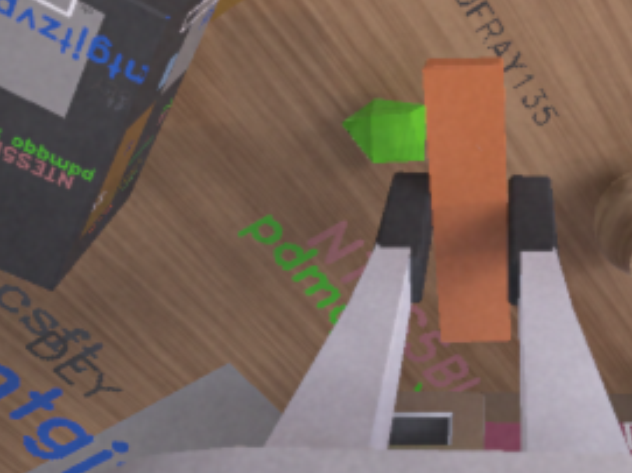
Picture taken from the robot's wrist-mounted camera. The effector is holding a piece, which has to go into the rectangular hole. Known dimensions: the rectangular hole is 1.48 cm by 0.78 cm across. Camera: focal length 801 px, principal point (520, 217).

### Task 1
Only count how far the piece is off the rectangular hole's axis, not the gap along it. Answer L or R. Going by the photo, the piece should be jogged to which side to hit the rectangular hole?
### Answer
L
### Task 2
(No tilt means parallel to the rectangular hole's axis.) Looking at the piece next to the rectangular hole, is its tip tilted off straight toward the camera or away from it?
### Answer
Its tip is tilted off toward the camera.
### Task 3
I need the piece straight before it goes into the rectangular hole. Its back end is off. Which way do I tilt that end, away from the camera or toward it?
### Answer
Toward the camera.
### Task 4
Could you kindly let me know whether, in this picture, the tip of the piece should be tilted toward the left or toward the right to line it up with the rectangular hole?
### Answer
The tip should be tilted toward the left.
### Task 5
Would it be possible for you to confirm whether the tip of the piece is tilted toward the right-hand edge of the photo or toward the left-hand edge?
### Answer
It is tilted toward the right-hand edge.
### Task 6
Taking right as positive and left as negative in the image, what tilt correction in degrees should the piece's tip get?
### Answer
-3°
